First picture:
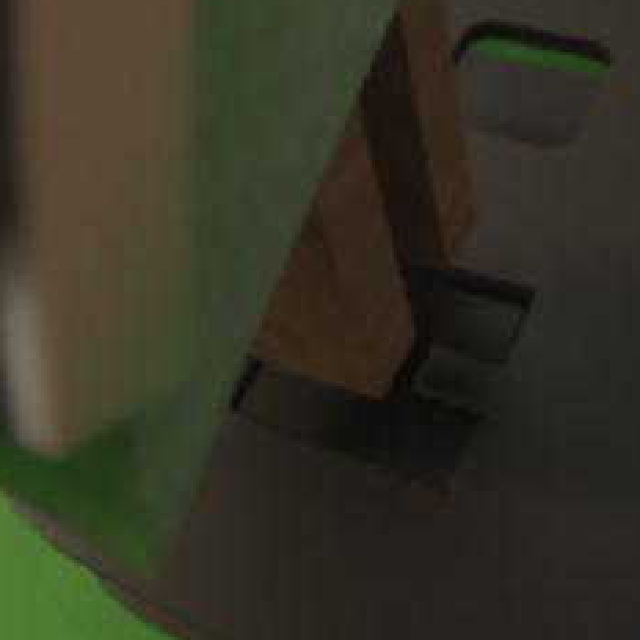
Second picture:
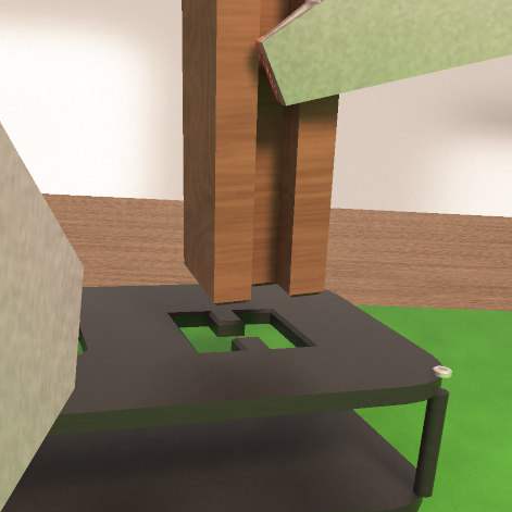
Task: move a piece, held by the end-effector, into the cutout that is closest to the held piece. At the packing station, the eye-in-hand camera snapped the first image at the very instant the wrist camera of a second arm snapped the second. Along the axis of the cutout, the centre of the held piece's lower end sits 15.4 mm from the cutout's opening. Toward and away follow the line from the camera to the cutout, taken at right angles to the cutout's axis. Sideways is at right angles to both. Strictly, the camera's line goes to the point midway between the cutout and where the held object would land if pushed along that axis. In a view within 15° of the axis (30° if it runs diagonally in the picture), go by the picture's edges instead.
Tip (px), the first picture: (326, 280)
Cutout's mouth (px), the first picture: (379, 349)
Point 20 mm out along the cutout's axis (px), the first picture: (357, 266)
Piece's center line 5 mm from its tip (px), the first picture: (318, 254)
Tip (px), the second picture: (250, 281)
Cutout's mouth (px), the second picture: (238, 328)
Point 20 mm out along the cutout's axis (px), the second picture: (243, 260)
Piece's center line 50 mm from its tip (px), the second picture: (256, 91)
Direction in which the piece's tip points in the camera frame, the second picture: [-0.01, 0.91, 0.41]
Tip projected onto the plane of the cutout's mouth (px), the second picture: (246, 333)
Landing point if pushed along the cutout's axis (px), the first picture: (346, 343)

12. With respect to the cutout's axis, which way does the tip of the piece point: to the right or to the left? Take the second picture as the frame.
Right

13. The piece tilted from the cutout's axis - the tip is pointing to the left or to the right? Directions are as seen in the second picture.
Right

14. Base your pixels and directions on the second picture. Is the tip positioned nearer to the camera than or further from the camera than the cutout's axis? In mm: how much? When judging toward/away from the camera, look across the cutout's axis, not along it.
Nearer, 4.2 mm

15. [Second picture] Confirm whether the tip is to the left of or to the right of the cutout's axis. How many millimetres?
Right, 2.4 mm

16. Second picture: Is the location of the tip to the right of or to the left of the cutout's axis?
Right

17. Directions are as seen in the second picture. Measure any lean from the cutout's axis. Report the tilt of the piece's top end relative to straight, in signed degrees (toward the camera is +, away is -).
+6.4°

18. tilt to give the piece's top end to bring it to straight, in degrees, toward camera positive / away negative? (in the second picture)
-6.4°

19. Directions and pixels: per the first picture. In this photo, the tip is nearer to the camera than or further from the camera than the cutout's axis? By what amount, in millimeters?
Further, 2.3 mm

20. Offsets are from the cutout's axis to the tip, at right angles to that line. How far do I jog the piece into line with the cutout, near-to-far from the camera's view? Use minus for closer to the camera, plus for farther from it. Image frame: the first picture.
-2.3 mm
